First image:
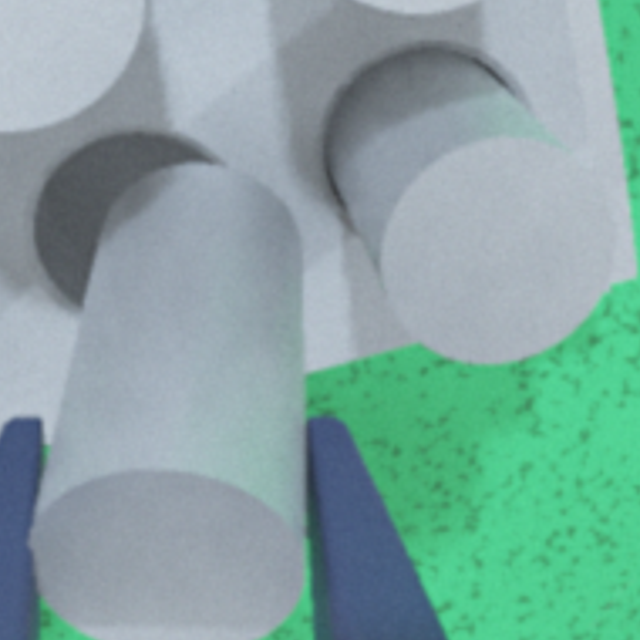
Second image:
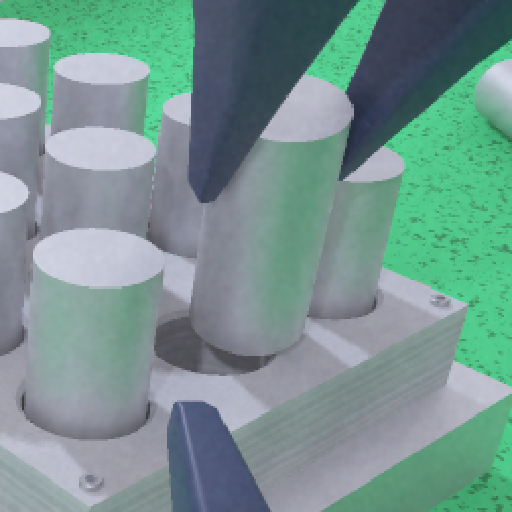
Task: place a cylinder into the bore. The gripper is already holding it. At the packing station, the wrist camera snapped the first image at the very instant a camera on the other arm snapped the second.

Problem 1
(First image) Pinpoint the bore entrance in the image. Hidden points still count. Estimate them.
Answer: [137, 234]
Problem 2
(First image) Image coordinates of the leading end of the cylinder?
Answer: [201, 252]
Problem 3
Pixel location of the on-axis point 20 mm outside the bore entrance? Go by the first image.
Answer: [137, 292]
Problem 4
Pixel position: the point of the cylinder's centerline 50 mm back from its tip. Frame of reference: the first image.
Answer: [173, 500]
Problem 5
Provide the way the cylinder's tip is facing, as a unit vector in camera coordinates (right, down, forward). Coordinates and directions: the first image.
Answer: [0.10, -0.68, 0.72]
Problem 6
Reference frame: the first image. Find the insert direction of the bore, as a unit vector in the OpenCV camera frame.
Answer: [0.00, -0.56, 0.83]
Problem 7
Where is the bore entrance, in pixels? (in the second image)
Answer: [211, 340]
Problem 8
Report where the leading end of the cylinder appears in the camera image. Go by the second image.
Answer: [246, 317]
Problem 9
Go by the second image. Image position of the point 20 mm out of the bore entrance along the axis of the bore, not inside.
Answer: [222, 269]
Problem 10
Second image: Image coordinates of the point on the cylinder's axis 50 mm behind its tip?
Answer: [277, 146]
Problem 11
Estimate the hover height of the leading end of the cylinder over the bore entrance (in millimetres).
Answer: 5.2 mm
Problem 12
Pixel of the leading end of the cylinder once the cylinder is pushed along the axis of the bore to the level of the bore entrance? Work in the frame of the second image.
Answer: [243, 335]
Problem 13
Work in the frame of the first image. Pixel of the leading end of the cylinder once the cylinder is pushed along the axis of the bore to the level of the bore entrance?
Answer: [199, 238]
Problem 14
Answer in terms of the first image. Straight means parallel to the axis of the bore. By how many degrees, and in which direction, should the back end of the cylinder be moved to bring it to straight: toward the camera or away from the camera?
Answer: 9°, toward the camera
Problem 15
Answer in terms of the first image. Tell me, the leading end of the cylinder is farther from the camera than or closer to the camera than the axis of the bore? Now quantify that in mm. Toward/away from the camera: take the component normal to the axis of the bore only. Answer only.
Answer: farther, 1.3 mm
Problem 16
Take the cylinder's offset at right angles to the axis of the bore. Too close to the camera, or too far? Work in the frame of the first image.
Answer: Too far.
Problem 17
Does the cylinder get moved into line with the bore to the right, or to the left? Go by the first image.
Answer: left
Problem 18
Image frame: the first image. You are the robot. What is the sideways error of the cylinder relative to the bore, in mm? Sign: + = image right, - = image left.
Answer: +9.0 mm
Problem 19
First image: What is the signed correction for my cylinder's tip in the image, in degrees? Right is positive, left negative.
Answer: -7°
